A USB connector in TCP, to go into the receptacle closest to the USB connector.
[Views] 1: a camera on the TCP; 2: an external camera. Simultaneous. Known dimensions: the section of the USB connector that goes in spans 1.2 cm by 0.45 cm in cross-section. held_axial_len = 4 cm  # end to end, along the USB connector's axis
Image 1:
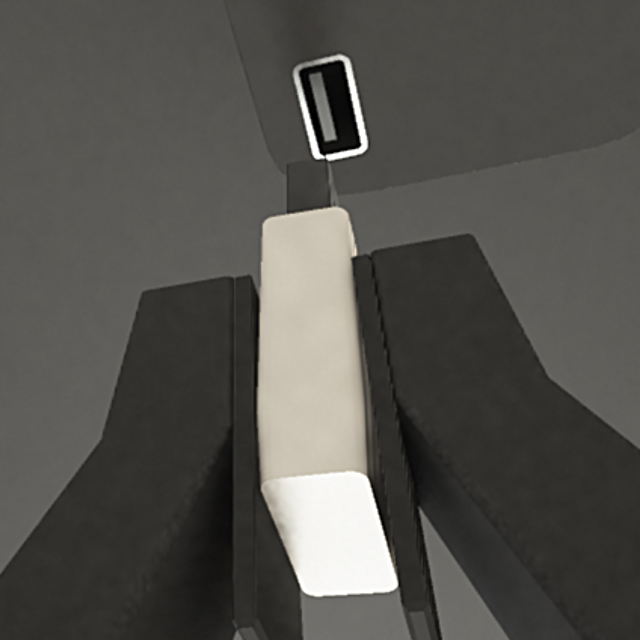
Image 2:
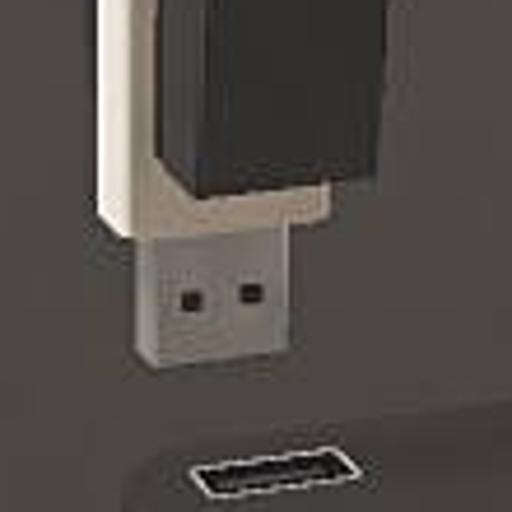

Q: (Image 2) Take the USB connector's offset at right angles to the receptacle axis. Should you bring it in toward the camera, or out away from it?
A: In toward the camera
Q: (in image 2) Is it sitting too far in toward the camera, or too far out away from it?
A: Too far out away from it
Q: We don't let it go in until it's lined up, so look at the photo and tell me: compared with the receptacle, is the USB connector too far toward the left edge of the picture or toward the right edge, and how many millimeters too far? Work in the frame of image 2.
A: Toward the left edge, 5.5 mm
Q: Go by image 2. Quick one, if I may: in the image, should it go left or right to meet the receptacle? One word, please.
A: right
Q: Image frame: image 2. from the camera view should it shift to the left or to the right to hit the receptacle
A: to the right
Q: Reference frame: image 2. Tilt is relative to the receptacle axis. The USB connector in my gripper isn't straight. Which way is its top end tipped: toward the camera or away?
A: Away from the camera.
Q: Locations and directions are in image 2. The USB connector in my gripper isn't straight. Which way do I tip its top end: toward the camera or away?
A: Toward the camera.
